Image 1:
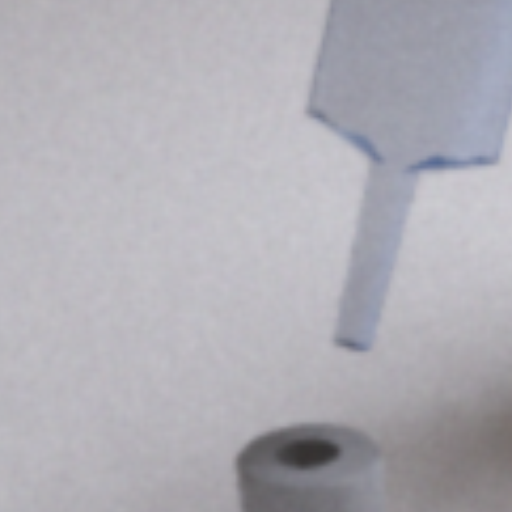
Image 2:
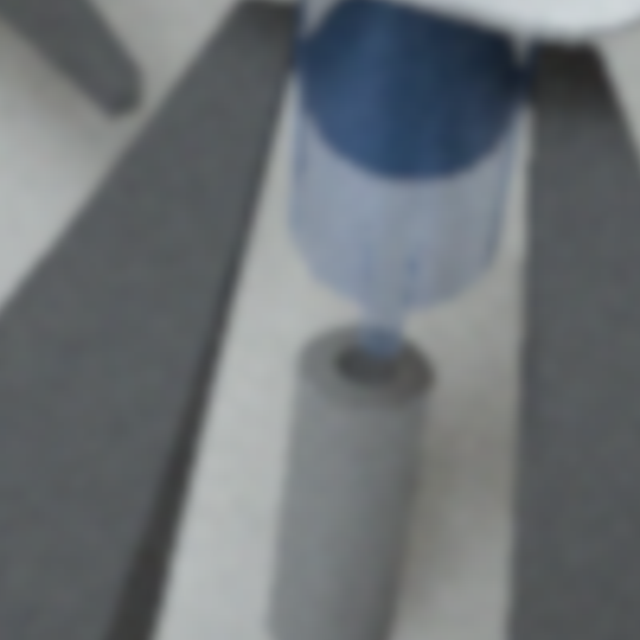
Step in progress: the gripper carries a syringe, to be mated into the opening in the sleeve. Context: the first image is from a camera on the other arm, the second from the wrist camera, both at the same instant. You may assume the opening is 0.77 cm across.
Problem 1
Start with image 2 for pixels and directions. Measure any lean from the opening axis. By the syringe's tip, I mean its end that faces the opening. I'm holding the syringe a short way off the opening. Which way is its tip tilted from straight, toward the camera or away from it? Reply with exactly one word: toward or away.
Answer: away
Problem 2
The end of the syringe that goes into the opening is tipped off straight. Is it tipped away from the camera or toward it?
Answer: away
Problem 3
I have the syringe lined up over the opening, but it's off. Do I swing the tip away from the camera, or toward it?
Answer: Toward the camera.
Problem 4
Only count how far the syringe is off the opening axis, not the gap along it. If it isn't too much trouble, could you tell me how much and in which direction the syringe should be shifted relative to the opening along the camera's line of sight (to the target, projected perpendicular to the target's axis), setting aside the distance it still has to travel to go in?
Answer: 8.0 mm away from the camera
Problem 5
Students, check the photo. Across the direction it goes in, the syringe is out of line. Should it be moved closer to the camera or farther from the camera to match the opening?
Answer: Farther
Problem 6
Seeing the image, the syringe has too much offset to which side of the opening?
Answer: The right
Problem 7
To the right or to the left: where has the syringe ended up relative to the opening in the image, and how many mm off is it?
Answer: To the right, 1.3 mm
